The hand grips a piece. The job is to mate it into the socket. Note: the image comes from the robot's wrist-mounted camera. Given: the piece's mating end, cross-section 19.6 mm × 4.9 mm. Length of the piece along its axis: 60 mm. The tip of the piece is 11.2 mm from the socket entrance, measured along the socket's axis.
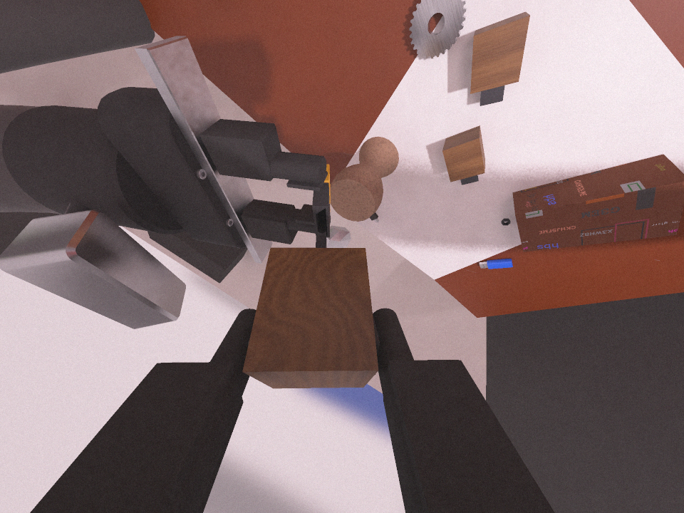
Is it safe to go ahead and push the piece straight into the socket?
No. Shift the piece 0.7 mm left and 3.6 mm closer to the camera. Then guide it straight in.
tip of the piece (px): (321, 244)
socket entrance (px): (321, 223)
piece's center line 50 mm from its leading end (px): (316, 350)
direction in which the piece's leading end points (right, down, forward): [-0.01, -0.80, 0.60]
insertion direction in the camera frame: [-0.01, -0.80, 0.60]
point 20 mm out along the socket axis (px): (320, 254)
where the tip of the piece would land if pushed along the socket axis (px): (322, 228)
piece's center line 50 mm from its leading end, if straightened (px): (316, 350)
